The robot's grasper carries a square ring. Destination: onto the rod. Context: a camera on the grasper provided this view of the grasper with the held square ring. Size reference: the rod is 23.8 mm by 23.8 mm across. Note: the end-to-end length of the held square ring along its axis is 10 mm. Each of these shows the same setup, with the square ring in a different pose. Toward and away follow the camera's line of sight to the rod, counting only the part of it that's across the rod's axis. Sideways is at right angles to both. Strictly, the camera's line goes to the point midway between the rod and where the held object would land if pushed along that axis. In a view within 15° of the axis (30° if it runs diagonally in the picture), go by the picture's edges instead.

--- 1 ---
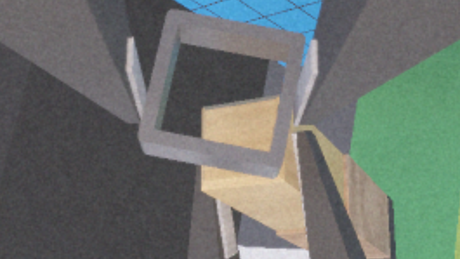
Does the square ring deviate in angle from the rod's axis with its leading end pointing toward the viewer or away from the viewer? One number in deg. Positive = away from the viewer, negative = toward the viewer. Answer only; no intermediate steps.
21

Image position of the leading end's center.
(222, 102)

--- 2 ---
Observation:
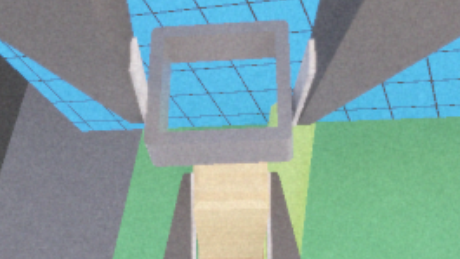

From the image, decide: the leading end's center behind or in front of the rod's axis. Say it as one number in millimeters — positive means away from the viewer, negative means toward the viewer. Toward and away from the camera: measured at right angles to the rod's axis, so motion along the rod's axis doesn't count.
-4.8

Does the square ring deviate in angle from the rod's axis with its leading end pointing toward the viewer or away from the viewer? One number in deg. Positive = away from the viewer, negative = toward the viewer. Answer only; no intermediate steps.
-6

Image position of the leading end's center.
(222, 105)

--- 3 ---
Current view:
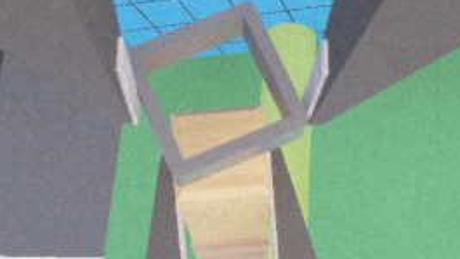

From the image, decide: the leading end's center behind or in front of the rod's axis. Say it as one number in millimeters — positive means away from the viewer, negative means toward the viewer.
9.7

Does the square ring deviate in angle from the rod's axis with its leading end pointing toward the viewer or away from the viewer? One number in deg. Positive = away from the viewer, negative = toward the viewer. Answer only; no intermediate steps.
1

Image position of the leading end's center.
(214, 102)
